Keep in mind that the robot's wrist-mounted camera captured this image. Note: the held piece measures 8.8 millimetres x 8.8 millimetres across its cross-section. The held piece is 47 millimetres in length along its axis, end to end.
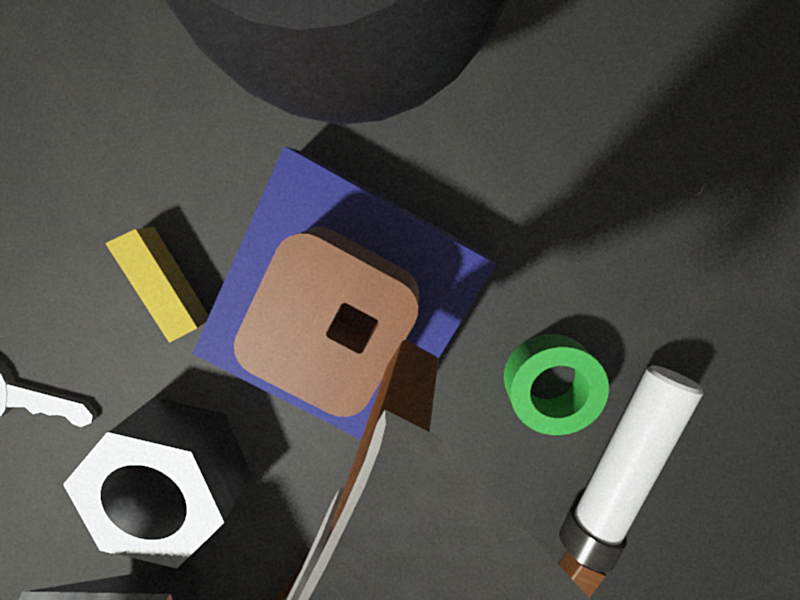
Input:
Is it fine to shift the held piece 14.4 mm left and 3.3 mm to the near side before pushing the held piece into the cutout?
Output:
Not yet. Tilt the held piece's rear end 3 degrees right and 7 degrees to the near side, pivoting on its tip. Then make that move, and slide it straight in.
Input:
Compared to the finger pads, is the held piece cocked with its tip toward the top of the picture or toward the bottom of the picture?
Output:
Up
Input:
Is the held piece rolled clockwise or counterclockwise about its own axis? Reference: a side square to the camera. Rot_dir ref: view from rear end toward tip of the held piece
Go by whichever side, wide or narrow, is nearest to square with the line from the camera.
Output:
Clockwise
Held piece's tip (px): (411, 364)
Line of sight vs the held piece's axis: 29 degrees
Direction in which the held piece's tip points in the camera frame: [0.14, -0.35, 0.93]
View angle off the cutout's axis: 21 degrees
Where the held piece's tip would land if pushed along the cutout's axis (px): (412, 359)
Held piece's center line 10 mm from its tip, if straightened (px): (410, 384)
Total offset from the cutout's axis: 14.8 mm
